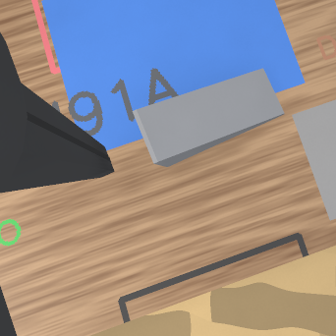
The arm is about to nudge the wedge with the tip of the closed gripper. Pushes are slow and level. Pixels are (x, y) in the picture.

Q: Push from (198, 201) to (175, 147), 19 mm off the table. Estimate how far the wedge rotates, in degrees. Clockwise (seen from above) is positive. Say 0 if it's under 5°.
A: 13
